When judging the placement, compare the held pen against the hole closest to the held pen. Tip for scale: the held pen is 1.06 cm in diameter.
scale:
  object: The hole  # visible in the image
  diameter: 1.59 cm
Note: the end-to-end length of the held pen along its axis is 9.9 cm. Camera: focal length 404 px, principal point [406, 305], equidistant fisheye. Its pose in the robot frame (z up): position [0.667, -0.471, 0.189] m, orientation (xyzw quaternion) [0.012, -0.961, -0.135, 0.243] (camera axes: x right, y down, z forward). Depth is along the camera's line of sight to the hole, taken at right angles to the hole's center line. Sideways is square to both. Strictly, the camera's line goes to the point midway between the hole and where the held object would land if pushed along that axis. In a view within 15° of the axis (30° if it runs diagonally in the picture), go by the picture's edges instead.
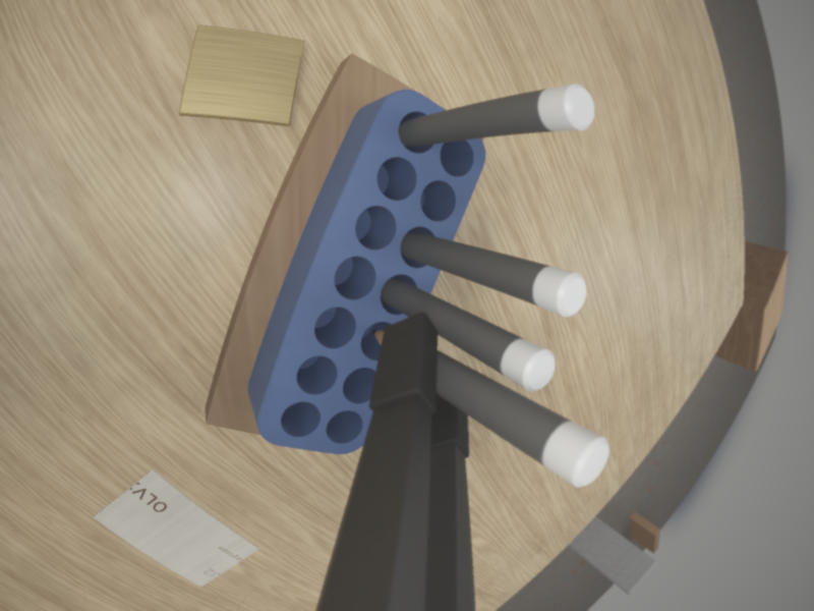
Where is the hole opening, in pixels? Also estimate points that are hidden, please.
[380, 341]
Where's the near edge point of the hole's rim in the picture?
[366, 329]
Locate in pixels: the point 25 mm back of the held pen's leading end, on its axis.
[405, 351]
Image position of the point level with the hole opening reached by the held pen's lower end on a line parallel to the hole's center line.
[371, 329]
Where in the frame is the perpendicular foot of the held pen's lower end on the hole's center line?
[381, 342]
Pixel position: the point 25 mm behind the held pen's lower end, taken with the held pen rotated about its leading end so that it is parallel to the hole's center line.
[404, 356]
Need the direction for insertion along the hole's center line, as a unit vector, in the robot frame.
[0.00, 0.00, -1.00]
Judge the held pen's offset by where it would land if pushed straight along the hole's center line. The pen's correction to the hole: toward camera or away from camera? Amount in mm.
Away from camera, 6.2 mm.
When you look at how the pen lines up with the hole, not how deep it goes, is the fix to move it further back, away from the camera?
Yes
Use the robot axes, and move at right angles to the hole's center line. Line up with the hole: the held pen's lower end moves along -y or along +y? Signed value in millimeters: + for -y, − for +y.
-5.0
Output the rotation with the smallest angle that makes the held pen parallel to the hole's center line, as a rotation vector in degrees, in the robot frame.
[-4, 1, 0]
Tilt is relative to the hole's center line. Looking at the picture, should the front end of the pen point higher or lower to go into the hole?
higher
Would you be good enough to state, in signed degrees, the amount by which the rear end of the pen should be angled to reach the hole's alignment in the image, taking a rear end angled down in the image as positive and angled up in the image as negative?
+3.3°
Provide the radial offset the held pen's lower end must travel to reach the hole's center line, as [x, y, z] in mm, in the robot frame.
[-3.8, 5.0, 0.0]
